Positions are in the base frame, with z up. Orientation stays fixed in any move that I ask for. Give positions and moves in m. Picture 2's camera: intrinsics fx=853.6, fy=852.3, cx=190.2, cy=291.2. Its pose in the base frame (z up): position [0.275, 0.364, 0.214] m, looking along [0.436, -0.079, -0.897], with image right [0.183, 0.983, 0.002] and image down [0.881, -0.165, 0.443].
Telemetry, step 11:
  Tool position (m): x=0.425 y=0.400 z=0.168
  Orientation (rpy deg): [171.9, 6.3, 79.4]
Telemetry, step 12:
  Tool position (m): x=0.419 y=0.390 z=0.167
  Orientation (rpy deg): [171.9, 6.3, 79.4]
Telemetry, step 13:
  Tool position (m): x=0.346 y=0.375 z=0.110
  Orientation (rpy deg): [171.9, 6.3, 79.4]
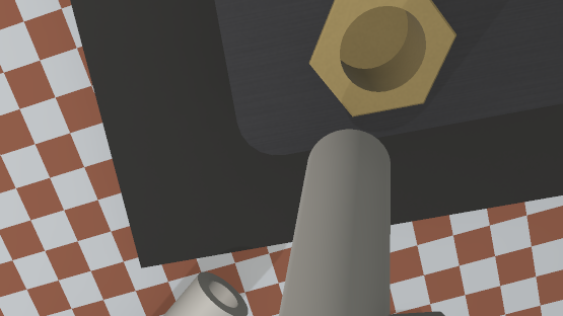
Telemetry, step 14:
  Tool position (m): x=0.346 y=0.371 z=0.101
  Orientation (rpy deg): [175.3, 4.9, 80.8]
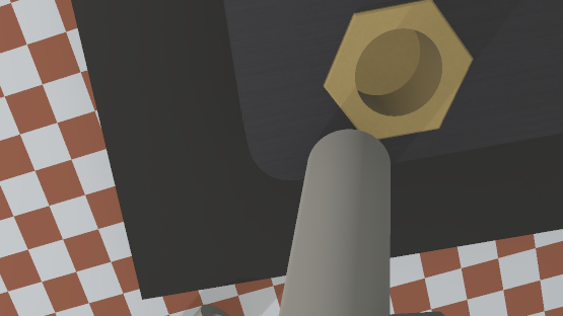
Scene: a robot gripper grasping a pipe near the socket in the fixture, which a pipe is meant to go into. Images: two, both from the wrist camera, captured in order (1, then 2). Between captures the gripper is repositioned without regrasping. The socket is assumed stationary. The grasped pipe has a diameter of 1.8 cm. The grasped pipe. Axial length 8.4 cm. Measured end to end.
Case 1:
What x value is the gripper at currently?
0.346 m
